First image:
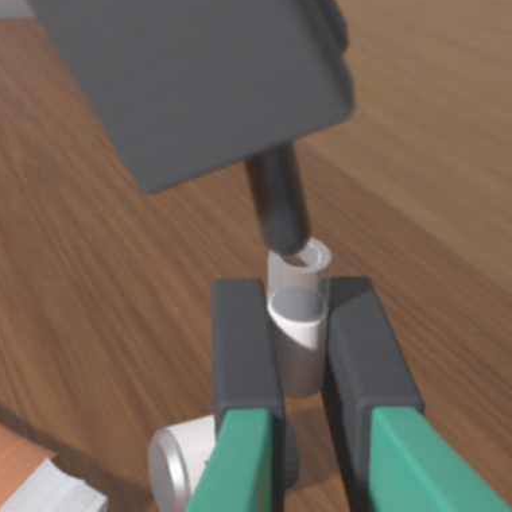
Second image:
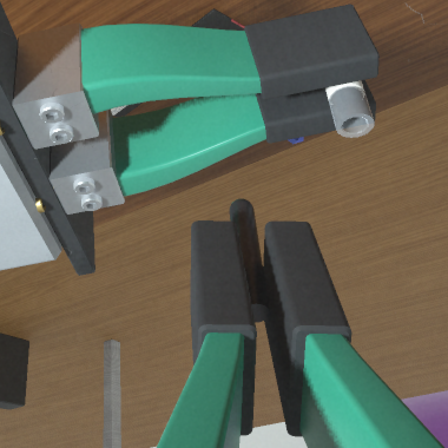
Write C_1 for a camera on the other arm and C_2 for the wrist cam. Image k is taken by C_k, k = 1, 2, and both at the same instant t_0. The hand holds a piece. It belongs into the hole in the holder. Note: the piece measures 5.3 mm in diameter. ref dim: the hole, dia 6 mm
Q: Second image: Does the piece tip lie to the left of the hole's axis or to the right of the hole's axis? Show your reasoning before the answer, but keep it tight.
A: Tip at (240, 202), hole at (355, 125)
Gap along the axis ≈ 21.8 mm
Pushed straight in, it lands at (231, 124)
Its miss has a component of 120.6 px to the left
Scale that way ≈ 4.19 px/mm
Offset = 120.6 / 4.19 = 28.8 mm
So: left
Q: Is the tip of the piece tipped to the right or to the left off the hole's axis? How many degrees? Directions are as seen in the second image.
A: 2 degrees left
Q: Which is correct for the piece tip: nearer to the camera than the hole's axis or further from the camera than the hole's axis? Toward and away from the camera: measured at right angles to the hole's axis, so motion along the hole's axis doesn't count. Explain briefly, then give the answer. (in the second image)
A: The second image: tip at (240, 202), hole at (355, 125)
The first image: tip at (290, 250), hole at (299, 253)
Let g be the gap along the axis, d the offset away from the second image's camera, and s the offset to the right in the second image
s ≈ -28.8 mm
In the second image it looks 10.4 mm out along the axis: 0.8 g + 0.6 d + 0.07 s = 10.4
In the first image it looks -1.0 mm across the axis (right is positive): 0.97 d - 0.25 s = -1.0
Solving: g = 21.9 mm, d = -8.5 mm
So: nearer
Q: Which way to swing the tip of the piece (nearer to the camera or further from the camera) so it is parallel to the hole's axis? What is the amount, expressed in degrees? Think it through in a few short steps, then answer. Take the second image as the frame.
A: If it were straight, the piece would be seen about 57° from end-on
It's seen about 45° from end-on
Its back end leans 57 - 45 = 12° nearer to the camera, so its tip points further from the camera
So: 12 degrees nearer
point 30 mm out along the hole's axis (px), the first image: (306, 69)
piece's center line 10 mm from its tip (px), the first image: (271, 166)
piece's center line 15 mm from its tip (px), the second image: (247, 258)
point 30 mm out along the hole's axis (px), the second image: (388, 238)
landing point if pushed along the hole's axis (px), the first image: (284, 413)
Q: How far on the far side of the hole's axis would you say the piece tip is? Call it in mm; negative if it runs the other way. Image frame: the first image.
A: -29.9
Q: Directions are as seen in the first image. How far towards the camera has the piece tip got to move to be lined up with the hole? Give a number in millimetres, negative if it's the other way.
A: -29.9
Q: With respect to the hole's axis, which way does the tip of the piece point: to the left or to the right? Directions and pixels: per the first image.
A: right
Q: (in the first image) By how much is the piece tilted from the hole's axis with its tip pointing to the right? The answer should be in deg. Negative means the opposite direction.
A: 12
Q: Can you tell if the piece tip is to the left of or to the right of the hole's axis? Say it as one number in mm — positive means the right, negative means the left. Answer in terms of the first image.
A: -1.2
